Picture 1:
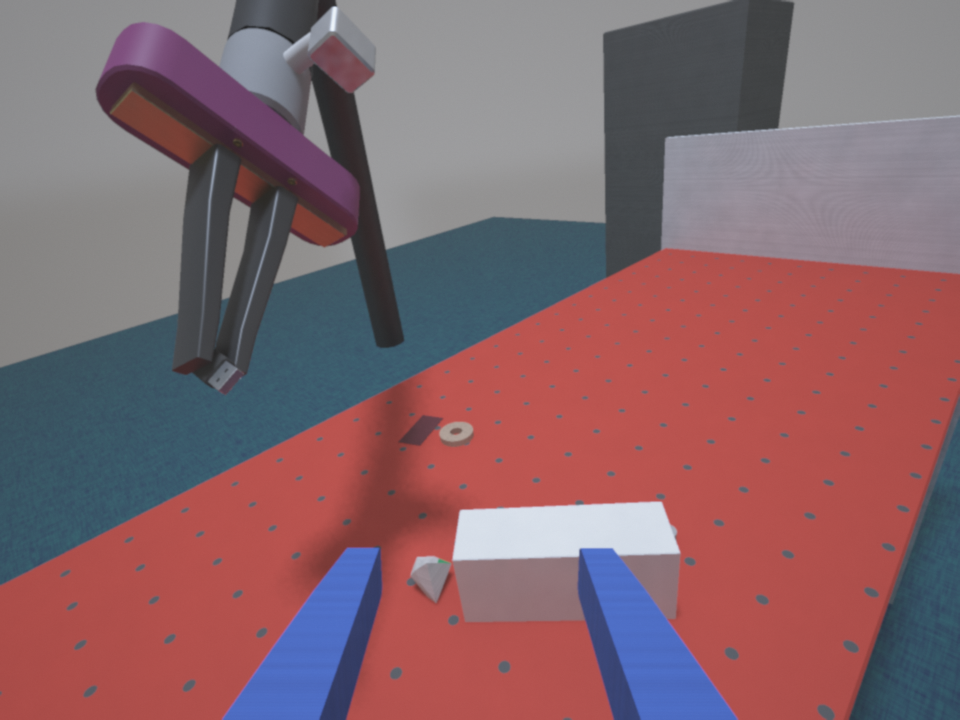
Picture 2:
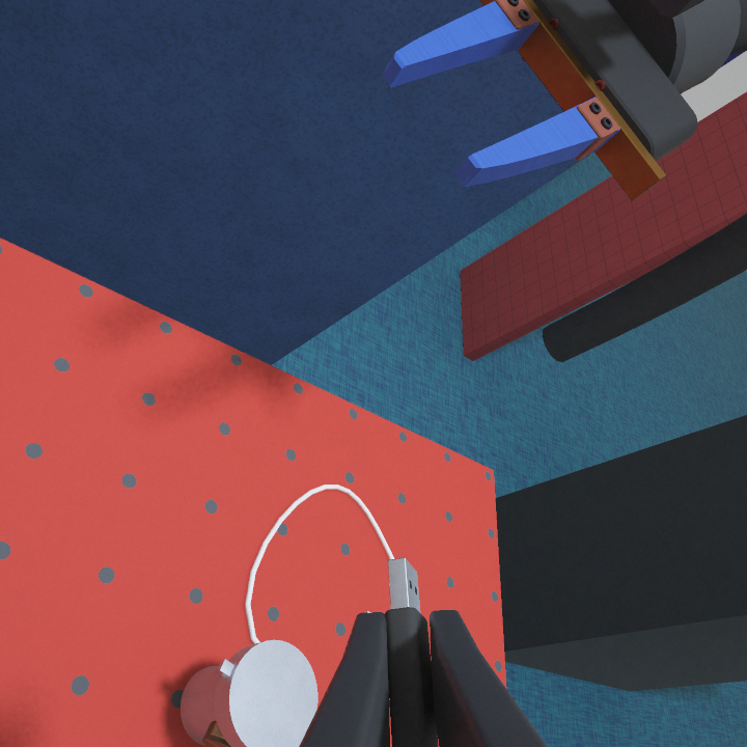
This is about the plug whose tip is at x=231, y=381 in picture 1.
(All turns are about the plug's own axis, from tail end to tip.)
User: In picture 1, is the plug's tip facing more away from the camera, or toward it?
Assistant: Toward

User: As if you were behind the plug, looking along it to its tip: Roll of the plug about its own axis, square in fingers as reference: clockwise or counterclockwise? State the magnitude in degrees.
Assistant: Counterclockwise, 15.1 degrees

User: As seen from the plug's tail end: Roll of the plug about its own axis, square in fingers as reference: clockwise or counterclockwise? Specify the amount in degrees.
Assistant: Counterclockwise, 15.1 degrees
